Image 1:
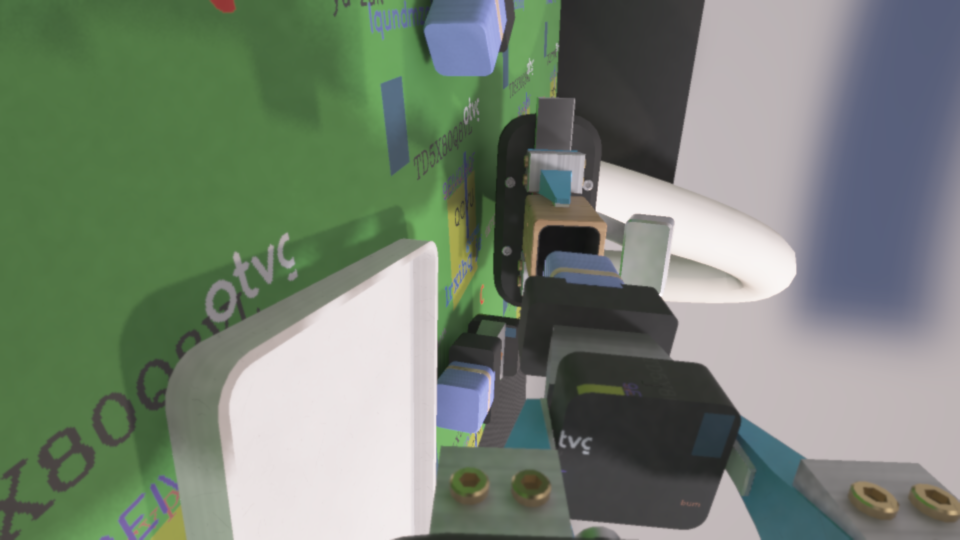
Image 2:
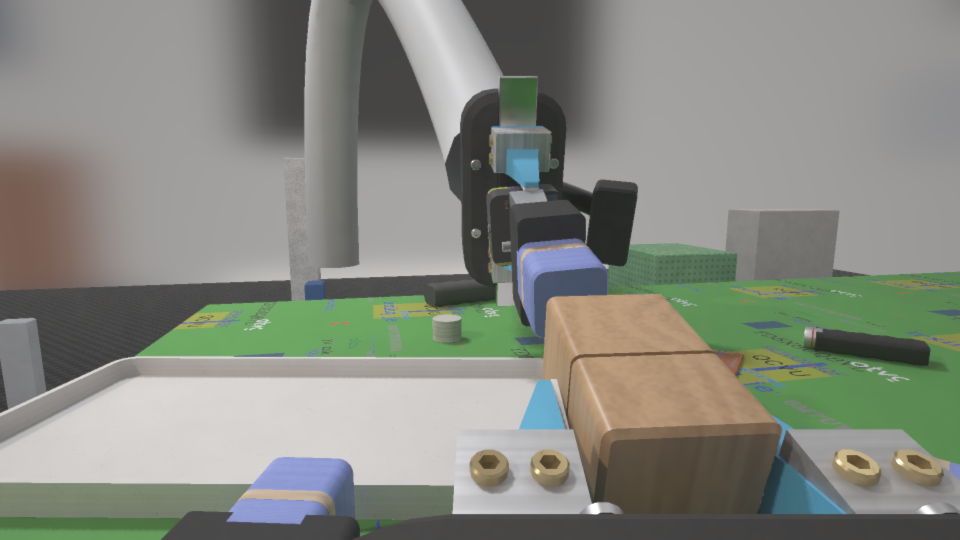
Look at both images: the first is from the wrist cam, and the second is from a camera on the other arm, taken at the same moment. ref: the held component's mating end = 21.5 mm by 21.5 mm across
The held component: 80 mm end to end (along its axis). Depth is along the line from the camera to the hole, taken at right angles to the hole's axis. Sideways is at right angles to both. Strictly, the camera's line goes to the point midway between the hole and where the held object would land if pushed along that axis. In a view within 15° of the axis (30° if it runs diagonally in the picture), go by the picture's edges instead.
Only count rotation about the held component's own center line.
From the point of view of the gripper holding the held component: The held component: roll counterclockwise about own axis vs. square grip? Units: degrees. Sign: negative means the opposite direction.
-4
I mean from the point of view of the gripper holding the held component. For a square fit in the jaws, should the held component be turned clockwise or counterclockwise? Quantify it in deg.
counterclockwise, 4°
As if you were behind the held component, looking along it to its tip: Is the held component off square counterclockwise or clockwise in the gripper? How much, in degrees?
clockwise, 4°
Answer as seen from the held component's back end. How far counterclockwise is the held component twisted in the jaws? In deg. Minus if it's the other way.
-4
